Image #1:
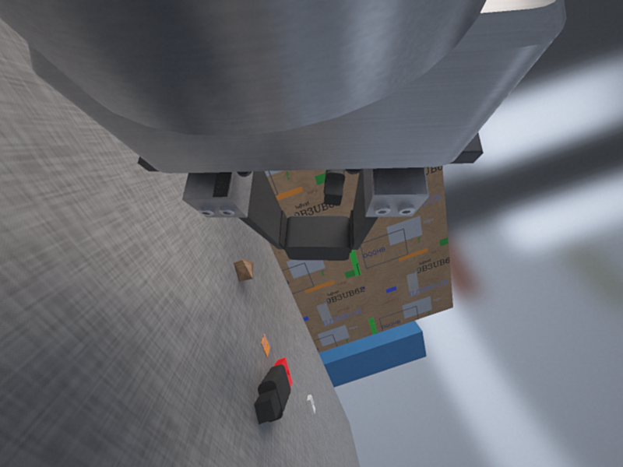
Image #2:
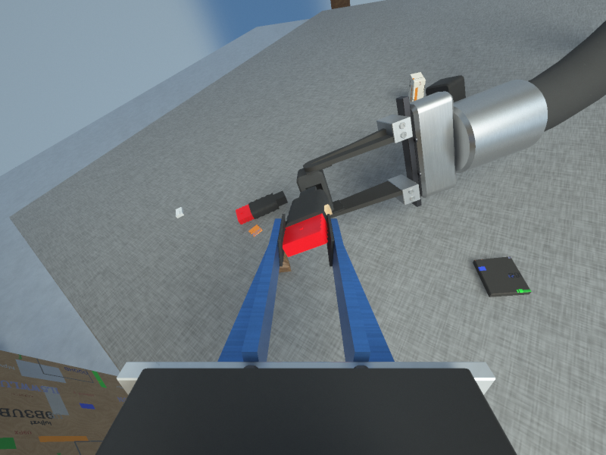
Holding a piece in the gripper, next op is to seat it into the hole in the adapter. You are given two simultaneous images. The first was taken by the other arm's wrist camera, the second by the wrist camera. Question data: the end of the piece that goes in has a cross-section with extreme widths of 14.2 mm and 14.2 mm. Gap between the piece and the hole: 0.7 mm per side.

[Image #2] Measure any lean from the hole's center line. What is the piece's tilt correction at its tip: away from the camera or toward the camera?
The tip needs 2° toward the camera.
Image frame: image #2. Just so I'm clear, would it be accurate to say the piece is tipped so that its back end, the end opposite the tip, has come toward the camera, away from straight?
Yes
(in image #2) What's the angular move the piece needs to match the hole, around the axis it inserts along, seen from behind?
7 degrees clockwise
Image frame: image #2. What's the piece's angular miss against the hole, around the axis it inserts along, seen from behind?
7 degrees counterclockwise
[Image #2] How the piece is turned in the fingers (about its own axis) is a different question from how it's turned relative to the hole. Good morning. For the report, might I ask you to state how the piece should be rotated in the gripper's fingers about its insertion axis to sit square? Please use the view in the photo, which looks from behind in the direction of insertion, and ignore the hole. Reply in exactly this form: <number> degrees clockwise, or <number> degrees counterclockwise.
25 degrees clockwise
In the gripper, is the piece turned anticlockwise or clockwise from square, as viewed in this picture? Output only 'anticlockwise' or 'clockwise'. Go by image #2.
anticlockwise
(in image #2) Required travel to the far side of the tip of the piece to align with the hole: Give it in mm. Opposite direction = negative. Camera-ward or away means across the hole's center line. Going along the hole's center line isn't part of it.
6.5
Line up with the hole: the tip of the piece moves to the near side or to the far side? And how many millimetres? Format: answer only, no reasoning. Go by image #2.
far side, 6.5 mm
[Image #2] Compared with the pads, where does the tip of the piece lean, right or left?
right
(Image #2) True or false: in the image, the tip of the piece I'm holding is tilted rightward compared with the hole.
True
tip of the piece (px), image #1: (332, 200)
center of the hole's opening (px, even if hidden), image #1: (323, 222)
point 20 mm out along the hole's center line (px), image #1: (323, 200)
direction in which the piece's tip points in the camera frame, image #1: [-0.10, 0.87, -0.49]
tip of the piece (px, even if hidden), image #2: (311, 195)
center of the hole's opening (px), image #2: (315, 192)
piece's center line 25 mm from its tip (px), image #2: (309, 207)
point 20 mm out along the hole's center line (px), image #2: (316, 201)
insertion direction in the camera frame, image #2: [0.02, -0.51, 0.86]
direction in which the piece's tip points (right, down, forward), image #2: [0.08, -0.47, 0.88]
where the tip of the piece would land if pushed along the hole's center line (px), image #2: (311, 186)
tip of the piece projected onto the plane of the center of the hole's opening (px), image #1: (332, 223)
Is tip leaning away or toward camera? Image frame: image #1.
toward
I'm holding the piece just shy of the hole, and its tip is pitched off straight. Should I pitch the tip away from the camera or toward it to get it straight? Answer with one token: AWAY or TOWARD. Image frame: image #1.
AWAY
